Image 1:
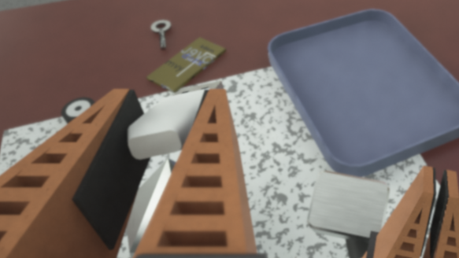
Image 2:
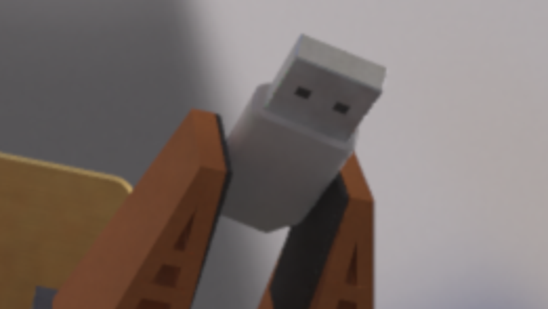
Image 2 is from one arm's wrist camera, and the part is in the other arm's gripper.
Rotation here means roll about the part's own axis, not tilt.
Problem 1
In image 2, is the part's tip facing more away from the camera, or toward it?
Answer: Toward
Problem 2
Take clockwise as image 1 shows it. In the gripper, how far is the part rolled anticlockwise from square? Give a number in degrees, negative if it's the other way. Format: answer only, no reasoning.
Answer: +11
